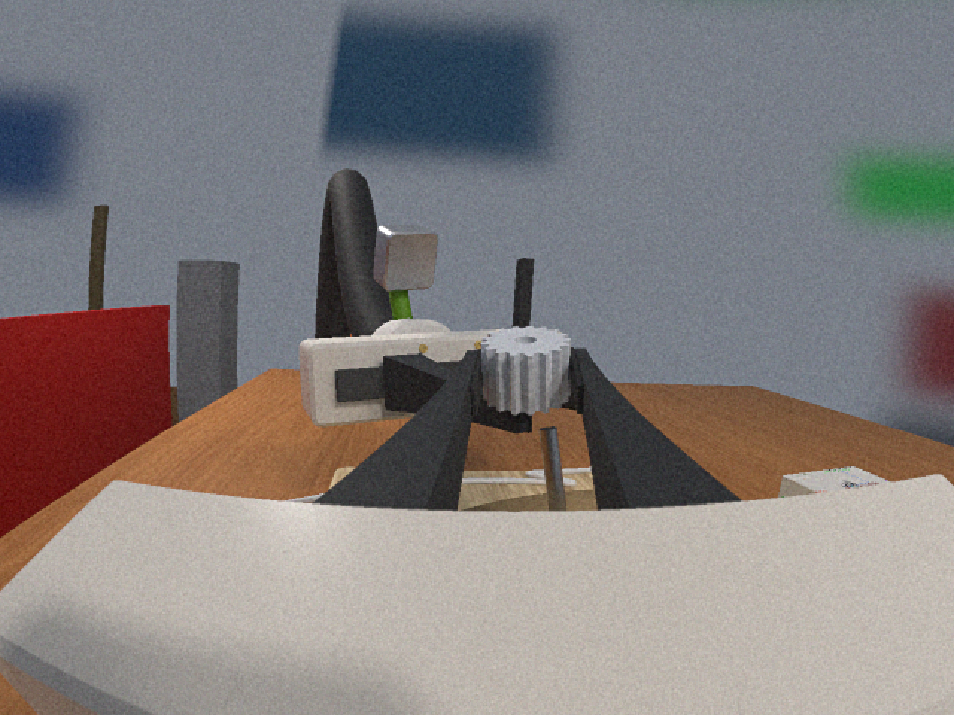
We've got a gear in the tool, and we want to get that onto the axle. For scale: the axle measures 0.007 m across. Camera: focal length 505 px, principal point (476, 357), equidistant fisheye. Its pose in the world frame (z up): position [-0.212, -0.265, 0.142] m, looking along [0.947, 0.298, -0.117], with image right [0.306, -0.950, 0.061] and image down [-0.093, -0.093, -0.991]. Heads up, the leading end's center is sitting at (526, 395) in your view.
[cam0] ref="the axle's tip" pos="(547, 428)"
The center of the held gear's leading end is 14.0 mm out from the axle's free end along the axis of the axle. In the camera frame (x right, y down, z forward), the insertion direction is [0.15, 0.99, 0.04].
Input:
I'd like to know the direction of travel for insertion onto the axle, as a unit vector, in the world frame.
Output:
[-0.01, -0.22, -0.98]
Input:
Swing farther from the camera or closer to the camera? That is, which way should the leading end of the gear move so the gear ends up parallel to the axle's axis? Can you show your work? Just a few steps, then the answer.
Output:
If it were straight, the gear would be seen about 83° from end-on
It's seen about 64° from end-on
Its back end leans 83 - 64 = 19° closer to the camera, so its leading end points farther from the camera
=> Closer
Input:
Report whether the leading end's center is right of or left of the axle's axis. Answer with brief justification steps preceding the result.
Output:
Leading end at (526, 395), axle at (547, 428)
Gap along the axis ≈ 14.0 mm
Pushed straight on, it lands at (531, 432)
Its miss has a component of 16.3 px left
Scale that way ≈ 2.71 px/mm
Offset = 16.3 / 2.71 = 6.0 mm
=> Left
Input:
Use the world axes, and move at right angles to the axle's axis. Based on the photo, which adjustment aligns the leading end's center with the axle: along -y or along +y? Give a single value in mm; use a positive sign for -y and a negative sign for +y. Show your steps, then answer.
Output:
Move right ≈ 6.0 mm, along [0.22, -0.95, 0.21]
Move farther from the camera ≈ 3.2 mm, along [0.98, 0.21, -0.05]
y: 6.0 × -0.95 + 3.2 × 0.21 = -5.0 mm
=> +5.0
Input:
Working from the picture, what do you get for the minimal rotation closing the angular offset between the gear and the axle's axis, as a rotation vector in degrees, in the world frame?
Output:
[-11, 16, -3]
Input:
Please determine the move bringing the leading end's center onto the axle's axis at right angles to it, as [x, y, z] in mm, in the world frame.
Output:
[4.4, -5.0, 1.1]
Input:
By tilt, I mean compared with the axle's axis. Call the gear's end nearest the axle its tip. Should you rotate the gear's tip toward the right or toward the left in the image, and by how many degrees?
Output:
Toward the right, 7°
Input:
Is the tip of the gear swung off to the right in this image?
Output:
No.
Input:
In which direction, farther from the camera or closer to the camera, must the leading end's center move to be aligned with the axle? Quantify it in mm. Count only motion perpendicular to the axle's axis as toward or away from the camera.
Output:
Can't tell exactly from this view: somewhere between 1.0 mm farther and 13.0 mm farther. I'd look again from closer, or from another side.
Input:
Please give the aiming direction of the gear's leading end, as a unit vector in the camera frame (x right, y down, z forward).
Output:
[0.05, 0.93, 0.36]
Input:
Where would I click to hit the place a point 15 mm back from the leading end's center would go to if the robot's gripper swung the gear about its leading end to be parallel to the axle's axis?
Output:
(520, 354)
